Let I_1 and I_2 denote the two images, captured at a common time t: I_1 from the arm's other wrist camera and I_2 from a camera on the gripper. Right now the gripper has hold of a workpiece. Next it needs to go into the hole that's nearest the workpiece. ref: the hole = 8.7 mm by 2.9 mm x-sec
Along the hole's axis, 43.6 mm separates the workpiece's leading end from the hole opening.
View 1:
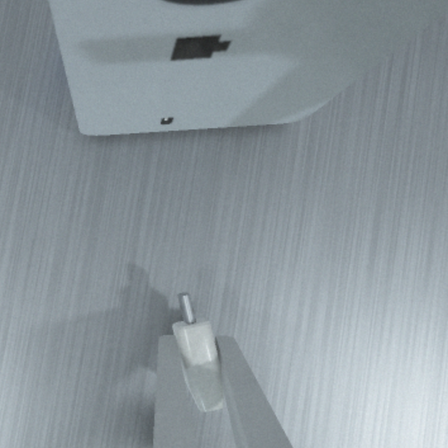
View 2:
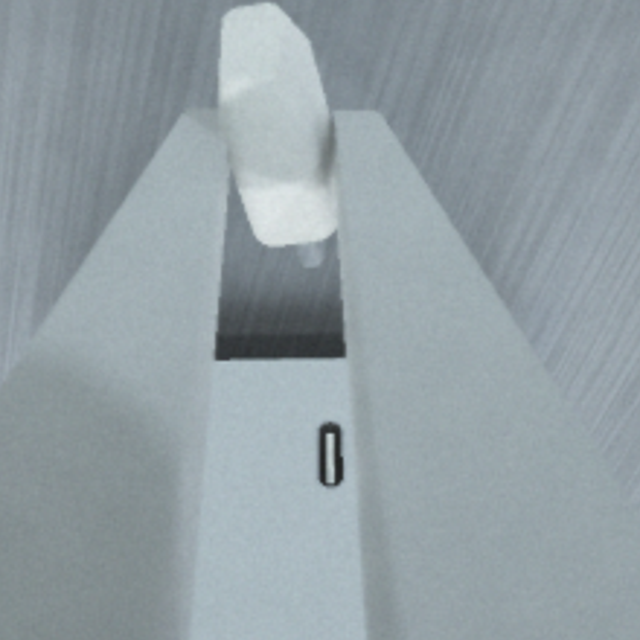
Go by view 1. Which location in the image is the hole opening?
[166, 120]
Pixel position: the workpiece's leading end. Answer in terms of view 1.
[183, 293]
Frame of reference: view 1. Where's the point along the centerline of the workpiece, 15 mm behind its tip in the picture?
[197, 355]
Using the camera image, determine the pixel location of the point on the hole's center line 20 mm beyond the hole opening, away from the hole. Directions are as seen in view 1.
[172, 198]
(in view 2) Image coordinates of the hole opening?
[330, 454]
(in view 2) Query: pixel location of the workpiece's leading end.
[311, 235]
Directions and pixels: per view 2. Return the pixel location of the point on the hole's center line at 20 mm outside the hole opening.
[325, 356]
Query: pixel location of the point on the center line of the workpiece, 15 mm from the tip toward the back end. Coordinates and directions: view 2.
[280, 134]
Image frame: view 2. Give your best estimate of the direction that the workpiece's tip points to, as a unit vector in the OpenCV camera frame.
[0.23, 0.72, 0.65]
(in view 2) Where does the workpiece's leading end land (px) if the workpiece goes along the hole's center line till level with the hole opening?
[323, 469]
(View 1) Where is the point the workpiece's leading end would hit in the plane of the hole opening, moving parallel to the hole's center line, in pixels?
[170, 119]
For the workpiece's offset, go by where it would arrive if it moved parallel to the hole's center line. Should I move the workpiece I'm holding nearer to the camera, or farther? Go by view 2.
I should move it farther.
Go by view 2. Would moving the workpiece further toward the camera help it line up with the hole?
No
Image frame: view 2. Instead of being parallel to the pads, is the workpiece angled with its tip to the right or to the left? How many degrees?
12 degrees right
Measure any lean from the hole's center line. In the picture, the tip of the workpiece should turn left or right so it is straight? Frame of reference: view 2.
left
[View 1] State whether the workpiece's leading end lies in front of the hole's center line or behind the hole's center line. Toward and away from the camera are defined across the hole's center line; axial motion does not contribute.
in front
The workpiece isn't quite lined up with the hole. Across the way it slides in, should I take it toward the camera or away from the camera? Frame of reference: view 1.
away
